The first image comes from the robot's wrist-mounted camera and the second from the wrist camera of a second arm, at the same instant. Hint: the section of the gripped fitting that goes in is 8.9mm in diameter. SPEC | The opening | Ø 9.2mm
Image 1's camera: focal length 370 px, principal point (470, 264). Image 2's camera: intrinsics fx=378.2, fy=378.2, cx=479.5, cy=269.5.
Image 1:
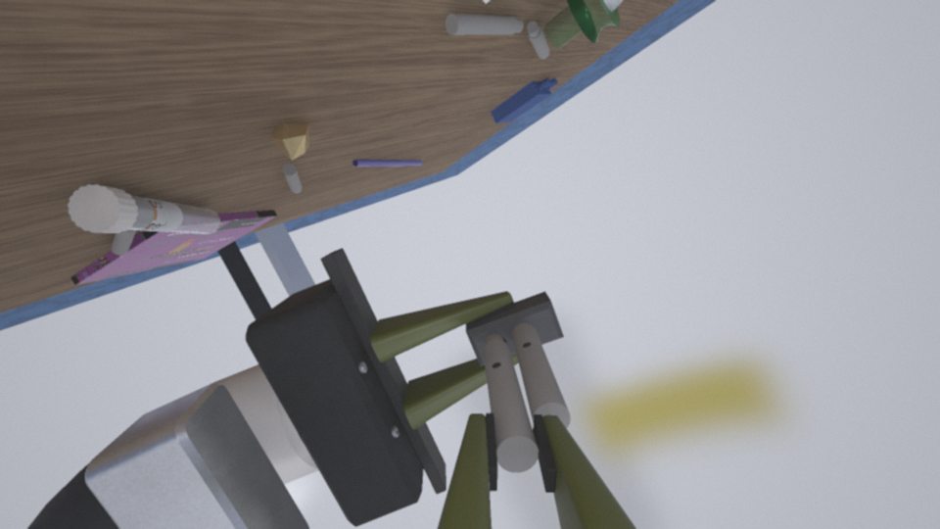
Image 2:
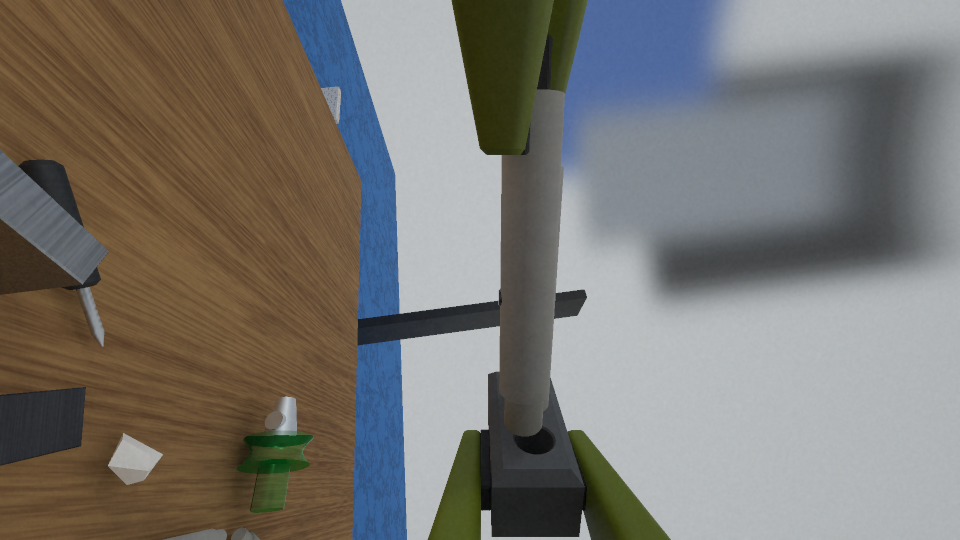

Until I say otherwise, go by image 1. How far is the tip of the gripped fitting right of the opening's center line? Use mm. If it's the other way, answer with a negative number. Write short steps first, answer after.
Tip at (494, 342), opening at (496, 344)
Gap along the axis ≈ 4.1 mm
Pushed straight in, it lands at (494, 339)
Its miss has a component of 1.5 px left
Scale that way ≈ 2.15 px/mm
Offset = 1.5 / 2.15 = 0.7 mm
Answer: -0.7

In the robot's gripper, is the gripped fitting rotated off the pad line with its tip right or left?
left

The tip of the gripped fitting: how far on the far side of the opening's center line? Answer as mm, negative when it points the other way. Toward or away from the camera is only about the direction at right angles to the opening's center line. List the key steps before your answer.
Image 1: tip at (494, 342), opening at (496, 344)
Image 2: tip at (523, 424), opening at (534, 438)
Let g be the gap along the axis, d the offset away from image 1's camera, and s the offset to the right in image 1
s ≈ -0.7 mm
In image 1 it looks -0.7 mm out along the axis: 0.43 g + 0.9 d = -0.7
In image 2 it looks 2.8 mm out along the axis: 0.75 g - 0.04 d + 0.66 s = 2.8
Solving: g = 4.2 mm, d = -2.8 mm
Answer: -2.8

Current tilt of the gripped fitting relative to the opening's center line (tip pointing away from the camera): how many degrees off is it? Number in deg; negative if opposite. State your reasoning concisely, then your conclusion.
If it were straight, the gripped fitting would be seen about 25° from end-on
It's seen about 25° from end-on
Its tail end leans 25 - 25 = 0°
Answer: 0

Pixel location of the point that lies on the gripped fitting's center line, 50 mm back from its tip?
(507, 408)

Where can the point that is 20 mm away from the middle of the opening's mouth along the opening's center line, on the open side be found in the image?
(499, 365)

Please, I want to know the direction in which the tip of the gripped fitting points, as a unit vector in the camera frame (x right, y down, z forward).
[-0.02, -0.21, 0.98]

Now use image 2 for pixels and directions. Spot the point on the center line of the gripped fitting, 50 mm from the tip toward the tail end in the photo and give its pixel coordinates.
(529, 209)

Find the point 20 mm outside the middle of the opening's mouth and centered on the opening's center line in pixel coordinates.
(538, 364)

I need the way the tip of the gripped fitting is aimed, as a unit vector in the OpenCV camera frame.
[0.00, 0.96, 0.27]

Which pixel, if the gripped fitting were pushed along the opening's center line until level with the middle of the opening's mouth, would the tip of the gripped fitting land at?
(522, 438)
